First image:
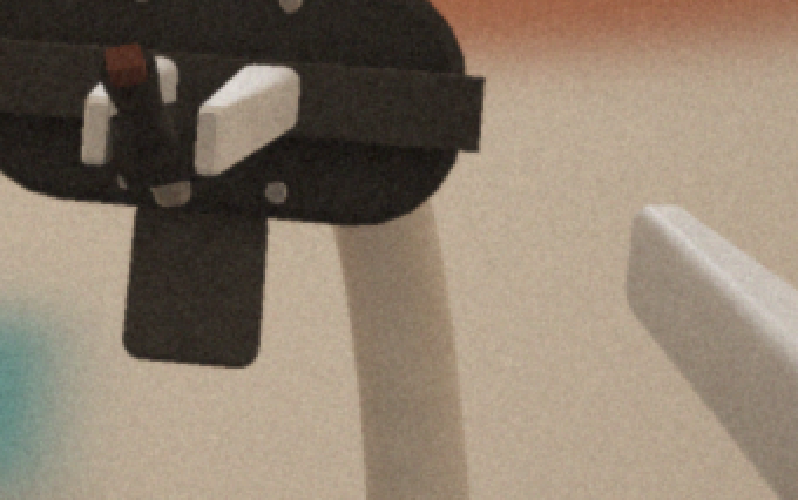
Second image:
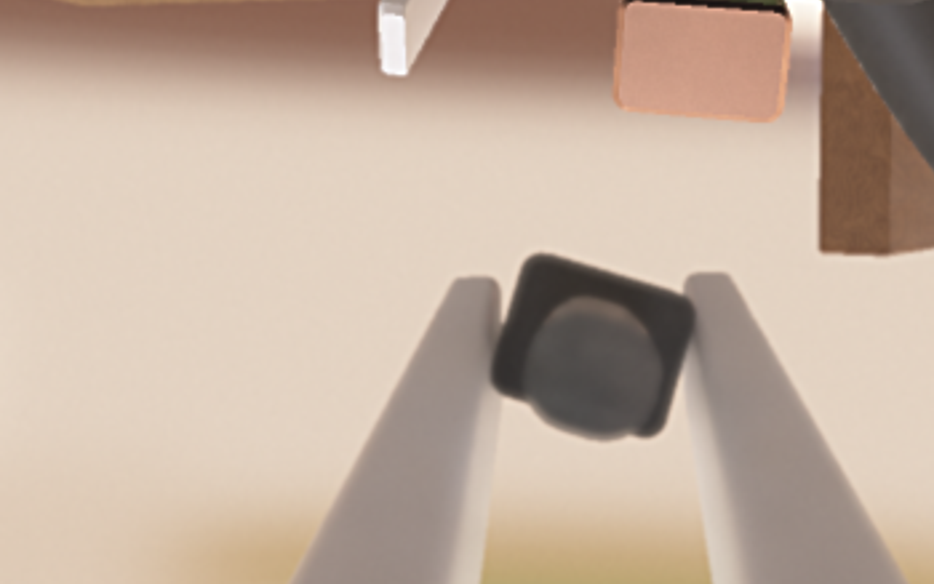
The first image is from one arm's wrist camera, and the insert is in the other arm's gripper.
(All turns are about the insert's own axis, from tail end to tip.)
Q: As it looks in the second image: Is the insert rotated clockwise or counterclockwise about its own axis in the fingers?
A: clockwise

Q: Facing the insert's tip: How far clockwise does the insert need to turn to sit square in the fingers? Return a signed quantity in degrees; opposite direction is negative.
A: 18

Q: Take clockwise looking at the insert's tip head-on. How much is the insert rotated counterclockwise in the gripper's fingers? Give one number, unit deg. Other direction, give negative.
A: 18
